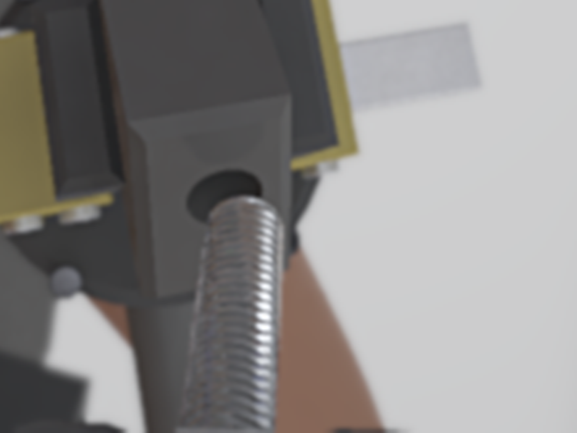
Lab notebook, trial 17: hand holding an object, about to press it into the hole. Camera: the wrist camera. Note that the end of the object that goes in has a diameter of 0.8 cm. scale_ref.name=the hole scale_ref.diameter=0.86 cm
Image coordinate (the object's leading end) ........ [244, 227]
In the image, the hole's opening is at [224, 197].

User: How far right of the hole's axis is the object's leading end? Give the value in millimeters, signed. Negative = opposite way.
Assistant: +1.2

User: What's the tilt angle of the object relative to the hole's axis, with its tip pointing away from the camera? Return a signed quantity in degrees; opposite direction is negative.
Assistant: +14

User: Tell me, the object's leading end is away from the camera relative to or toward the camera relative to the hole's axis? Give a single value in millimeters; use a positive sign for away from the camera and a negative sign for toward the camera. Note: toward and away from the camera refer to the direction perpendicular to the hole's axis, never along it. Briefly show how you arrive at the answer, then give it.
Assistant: Tip at [244, 227], hole at [224, 197]
Gap along the axis ≈ 9.0 mm
Pushed straight in, it lands at [226, 161]
Its miss has a component of 33.8 px toward the camera
Scale that way ≈ 6.32 px/mm
Offset = 33.8 / 6.32 = 5.3 mm
Answer: -5.3

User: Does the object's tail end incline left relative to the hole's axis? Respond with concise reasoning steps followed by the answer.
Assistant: Tip at [244, 227]
20 mm back along its center line: [232, 377]
If it were straight, that would be at [294, 403]
The difference has a component of 52.6 px left
At about 11.45 px/mm, that's 52.6 / 11.45 = 4.6 mm
Its tail end leans asin(4.6 / 20) = 13° that way, so its tip points right
Answer: Yes

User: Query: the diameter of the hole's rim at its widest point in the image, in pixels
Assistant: 79

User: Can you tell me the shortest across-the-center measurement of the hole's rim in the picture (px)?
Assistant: 53

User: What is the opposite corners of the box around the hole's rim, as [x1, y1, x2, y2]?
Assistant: [186, 169, 262, 224]

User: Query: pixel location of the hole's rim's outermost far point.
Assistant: [231, 222]
